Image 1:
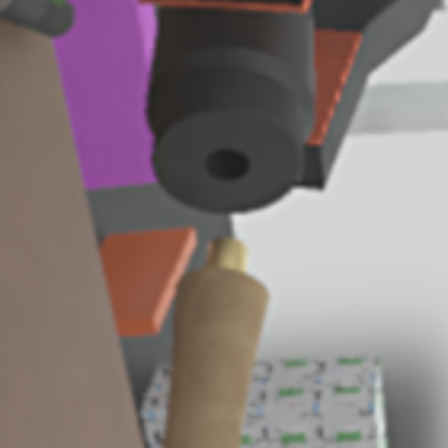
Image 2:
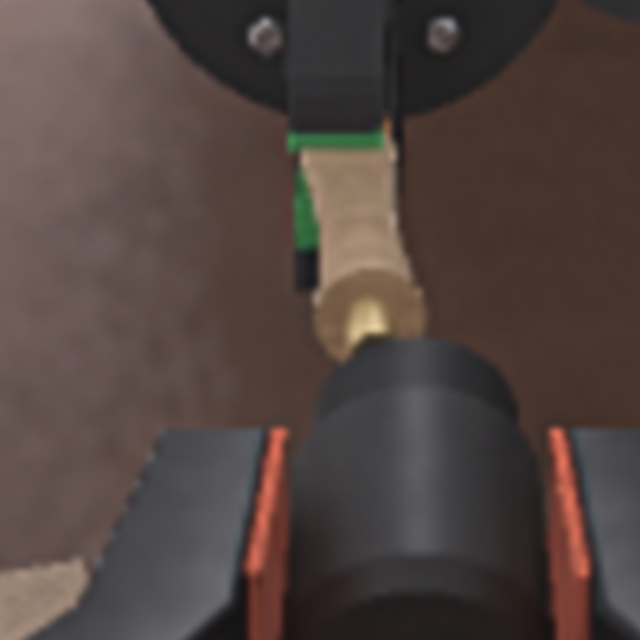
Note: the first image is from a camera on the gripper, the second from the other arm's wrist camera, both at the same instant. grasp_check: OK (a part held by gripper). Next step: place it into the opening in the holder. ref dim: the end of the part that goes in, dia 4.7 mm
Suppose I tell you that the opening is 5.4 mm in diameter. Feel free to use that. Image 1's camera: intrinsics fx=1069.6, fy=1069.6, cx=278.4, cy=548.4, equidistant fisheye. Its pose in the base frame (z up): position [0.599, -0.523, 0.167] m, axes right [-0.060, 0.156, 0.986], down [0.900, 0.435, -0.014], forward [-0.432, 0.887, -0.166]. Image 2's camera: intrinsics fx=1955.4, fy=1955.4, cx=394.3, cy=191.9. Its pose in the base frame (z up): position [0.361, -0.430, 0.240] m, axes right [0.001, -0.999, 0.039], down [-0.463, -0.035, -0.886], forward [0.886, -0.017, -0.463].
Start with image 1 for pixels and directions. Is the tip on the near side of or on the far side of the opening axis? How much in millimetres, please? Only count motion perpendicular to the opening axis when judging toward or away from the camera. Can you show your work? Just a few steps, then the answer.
Image 1: tip at (228, 248), opening at (227, 165)
Image 2: tip at (375, 352), opening at (416, 418)
Let g be the gap along the axis, d the offset away from image 1's camera, and s the offset to the right in image 1
s ≈ 0.6 mm
In image 1 it looks 9.7 mm out along the axis: 0.69 g + 0.73 d = 9.7
In image 2 it looks -3.8 mm across the axis (right is positive): -0.99 d - 0.17 s = -3.8
Solving: g = 10.1 mm, d = 3.7 mm
Answer: 3.7 mm to the far side
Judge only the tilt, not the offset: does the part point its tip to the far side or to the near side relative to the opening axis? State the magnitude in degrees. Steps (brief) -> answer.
Tip at (228, 248)
20 mm back along its center line: (207, 397)
If it were straight, that would be at (223, 389)
The difference has a component of 10.4 px to the far side
At about 5.31 px/mm, that's 10.4 / 5.31 = 2.0 mm
Its back end leans asin(2.0 / 20) = 6° that way, so its tip points to the near side
Answer: 6 deg to the near side
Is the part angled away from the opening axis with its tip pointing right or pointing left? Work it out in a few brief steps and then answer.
Tip at (228, 248)
20 mm back along its center line: (207, 397)
If it were straight, that would be at (223, 389)
The difference has a component of 15.2 px left
At about 9.43 px/mm, that's 15.2 / 9.43 = 1.6 mm
Its back end leans asin(1.6 / 20) = 5° that way, so its tip points right
Answer: Right
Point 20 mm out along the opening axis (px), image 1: (221, 291)
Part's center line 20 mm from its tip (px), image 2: (361, 255)
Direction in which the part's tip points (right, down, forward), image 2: [0.08, 0.42, -0.90]
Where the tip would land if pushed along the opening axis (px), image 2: (373, 419)
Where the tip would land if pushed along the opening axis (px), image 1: (231, 187)
